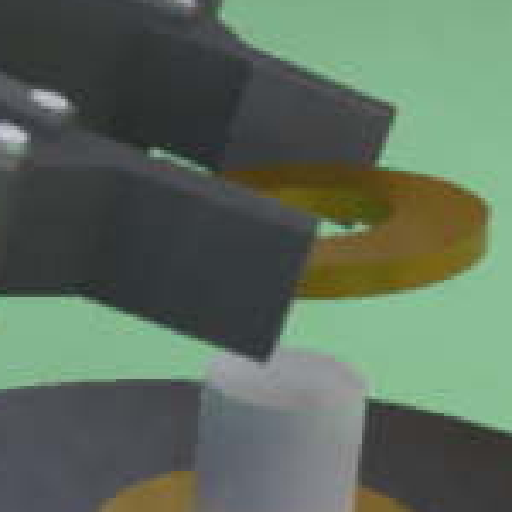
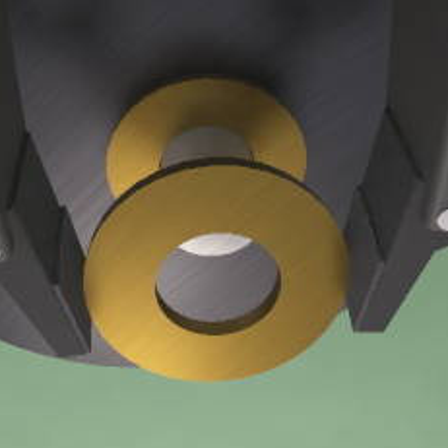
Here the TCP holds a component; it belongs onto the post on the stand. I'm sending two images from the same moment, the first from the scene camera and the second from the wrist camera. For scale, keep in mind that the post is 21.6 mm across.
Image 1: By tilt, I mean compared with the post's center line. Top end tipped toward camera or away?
away
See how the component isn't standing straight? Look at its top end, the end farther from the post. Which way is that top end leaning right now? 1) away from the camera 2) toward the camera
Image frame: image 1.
1
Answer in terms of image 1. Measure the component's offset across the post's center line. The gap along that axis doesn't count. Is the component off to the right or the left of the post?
It's off to the right.
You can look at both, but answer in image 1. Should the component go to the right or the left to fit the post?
It should go to the left.
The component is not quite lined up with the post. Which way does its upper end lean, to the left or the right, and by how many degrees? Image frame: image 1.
To the left, 6°
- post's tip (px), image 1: (286, 377)
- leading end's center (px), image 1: (309, 244)
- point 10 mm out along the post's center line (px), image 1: (293, 306)
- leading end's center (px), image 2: (216, 274)
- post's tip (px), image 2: (213, 215)
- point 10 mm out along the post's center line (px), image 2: (216, 241)
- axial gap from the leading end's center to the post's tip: 19 mm
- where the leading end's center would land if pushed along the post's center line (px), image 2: (210, 220)
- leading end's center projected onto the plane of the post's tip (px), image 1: (294, 381)
